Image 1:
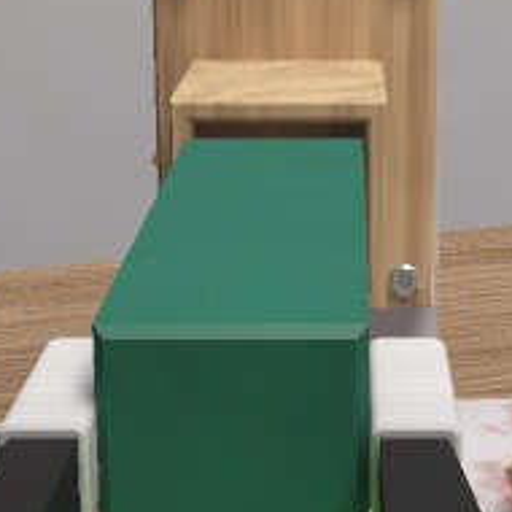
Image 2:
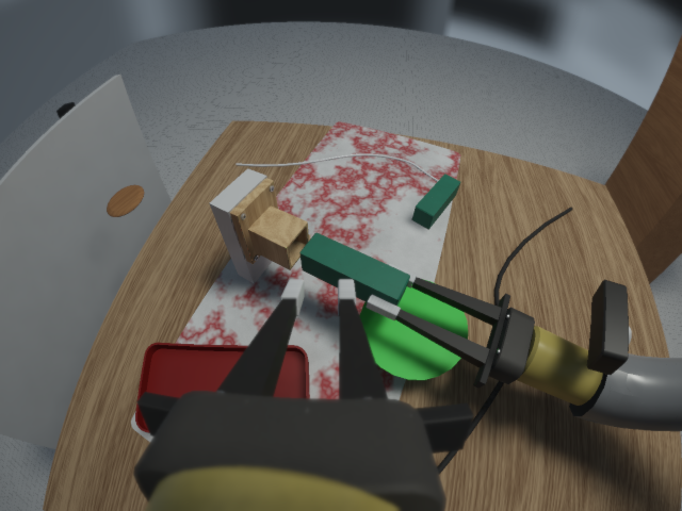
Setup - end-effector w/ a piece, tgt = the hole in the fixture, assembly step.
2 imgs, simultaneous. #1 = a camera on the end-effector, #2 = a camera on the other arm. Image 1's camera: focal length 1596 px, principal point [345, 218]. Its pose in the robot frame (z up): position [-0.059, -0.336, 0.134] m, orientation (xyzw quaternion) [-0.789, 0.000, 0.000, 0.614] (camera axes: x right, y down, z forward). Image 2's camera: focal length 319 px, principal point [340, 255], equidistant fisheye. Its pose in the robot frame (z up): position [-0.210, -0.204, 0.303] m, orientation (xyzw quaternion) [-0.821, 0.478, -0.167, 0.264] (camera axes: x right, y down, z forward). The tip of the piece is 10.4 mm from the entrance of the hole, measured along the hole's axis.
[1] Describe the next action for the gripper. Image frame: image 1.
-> It's lined up and straight, so slide it straight in.
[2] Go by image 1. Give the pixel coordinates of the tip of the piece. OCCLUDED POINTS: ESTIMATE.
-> [275, 222]
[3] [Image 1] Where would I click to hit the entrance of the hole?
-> [279, 207]
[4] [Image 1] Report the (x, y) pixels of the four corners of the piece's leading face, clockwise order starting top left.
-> [194, 145], [354, 145], [354, 298], [198, 298]
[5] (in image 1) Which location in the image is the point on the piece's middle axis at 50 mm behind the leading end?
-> [257, 322]
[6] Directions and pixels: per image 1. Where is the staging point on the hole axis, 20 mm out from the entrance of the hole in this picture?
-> [273, 239]
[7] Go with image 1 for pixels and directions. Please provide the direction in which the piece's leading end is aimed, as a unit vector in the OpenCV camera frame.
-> [0.00, -0.25, 0.97]
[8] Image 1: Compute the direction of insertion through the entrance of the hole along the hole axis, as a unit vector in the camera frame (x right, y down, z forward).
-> [0.00, -0.25, 0.97]
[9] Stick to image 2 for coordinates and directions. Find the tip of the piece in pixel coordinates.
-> [308, 251]
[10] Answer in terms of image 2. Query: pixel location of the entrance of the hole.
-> [298, 246]
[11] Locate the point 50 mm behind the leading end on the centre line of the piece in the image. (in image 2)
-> [357, 274]
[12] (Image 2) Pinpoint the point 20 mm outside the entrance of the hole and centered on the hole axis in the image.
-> [317, 255]
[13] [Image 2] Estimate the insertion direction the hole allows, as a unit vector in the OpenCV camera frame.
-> [-0.87, -0.40, 0.27]
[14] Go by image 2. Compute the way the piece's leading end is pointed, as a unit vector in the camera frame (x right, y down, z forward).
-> [-0.87, -0.41, 0.28]
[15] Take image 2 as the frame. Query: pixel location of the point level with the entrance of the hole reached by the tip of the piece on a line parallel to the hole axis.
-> [298, 246]
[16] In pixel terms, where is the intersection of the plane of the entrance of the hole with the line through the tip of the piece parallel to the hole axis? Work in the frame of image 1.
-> [278, 206]
